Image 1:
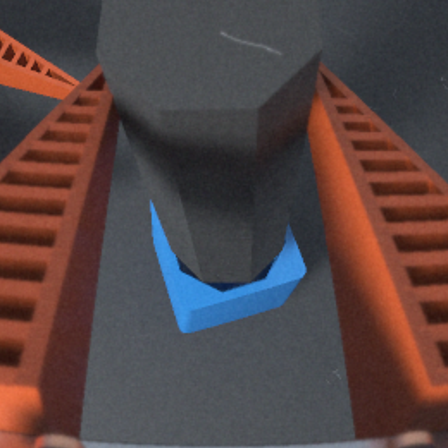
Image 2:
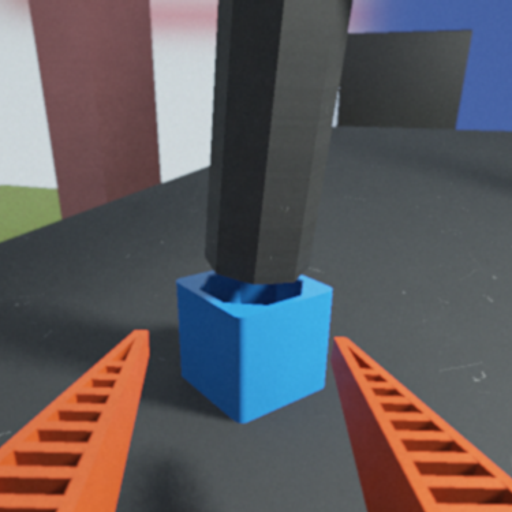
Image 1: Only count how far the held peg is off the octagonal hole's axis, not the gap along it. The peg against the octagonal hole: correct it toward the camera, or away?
away
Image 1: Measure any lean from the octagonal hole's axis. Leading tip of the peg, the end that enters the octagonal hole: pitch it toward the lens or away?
Toward the lens
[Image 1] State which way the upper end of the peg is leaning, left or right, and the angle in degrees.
Left, 5 degrees
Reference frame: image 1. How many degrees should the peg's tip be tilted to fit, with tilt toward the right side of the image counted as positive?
-5°
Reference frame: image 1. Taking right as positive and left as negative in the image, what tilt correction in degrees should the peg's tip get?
-5°
